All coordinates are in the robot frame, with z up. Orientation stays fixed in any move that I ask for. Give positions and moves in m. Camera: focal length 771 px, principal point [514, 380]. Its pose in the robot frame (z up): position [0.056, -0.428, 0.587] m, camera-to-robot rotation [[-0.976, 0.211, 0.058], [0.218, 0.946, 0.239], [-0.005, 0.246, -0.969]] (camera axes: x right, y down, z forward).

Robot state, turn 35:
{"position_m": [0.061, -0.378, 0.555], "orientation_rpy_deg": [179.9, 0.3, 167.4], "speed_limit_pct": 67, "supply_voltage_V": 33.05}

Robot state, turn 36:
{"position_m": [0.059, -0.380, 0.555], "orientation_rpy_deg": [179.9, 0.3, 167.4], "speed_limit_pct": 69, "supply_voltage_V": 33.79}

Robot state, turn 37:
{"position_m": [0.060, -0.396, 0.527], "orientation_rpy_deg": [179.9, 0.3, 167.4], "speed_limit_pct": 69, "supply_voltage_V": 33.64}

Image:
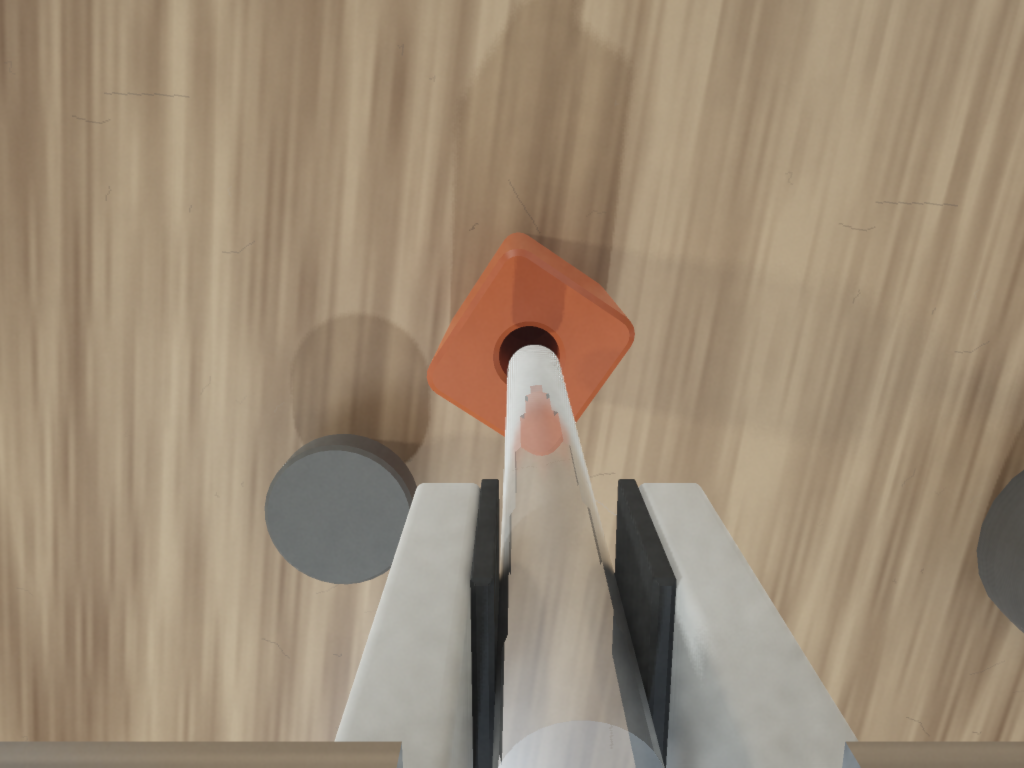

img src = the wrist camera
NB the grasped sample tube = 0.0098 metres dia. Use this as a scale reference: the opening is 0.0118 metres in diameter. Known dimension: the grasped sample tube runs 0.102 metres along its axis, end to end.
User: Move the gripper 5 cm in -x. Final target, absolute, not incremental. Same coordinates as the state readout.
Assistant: [0.010, -0.396, 0.527]

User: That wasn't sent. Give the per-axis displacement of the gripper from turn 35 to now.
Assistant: [-0.001, -0.018, -0.028]

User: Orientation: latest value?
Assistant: [179.9, 0.3, 167.4]

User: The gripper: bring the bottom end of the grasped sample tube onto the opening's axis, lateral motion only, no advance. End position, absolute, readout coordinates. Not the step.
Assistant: [0.061, -0.397, 0.527]
